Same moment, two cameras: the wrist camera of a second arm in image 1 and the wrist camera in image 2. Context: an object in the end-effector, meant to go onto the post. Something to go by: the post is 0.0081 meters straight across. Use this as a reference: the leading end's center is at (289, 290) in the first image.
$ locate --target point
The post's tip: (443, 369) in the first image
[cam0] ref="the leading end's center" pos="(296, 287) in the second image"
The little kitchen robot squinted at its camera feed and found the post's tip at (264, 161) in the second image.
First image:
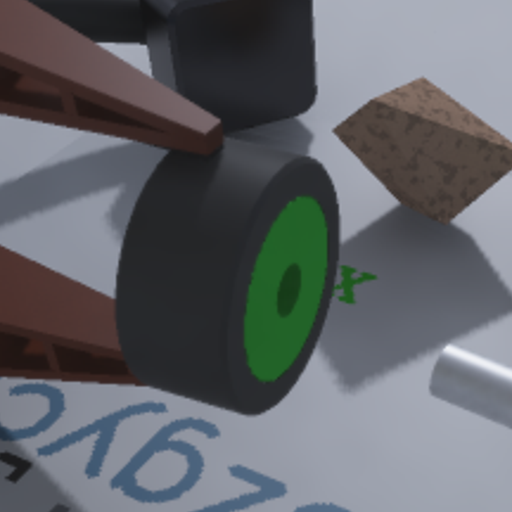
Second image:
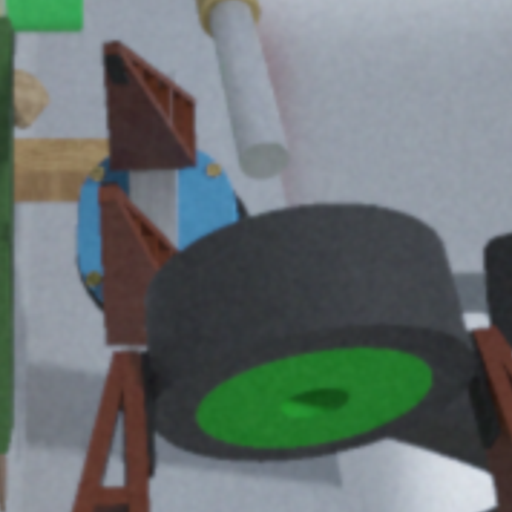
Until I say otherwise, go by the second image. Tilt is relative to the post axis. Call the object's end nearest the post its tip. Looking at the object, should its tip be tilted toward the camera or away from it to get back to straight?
away
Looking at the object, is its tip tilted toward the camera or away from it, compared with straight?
toward
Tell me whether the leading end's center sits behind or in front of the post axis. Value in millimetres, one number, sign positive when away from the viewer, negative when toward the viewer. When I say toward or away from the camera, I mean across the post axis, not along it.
-4
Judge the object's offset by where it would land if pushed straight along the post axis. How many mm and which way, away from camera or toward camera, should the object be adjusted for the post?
4 mm away from the camera.
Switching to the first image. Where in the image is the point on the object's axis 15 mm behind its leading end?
(202, 267)
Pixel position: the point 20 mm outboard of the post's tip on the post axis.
(326, 321)
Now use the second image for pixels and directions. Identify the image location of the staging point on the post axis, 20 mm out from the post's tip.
(285, 254)
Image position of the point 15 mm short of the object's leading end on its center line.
(313, 387)
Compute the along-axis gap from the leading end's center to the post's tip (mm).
29 mm
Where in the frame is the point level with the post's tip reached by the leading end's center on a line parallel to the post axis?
(264, 143)
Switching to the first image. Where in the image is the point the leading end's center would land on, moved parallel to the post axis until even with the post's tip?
(455, 357)
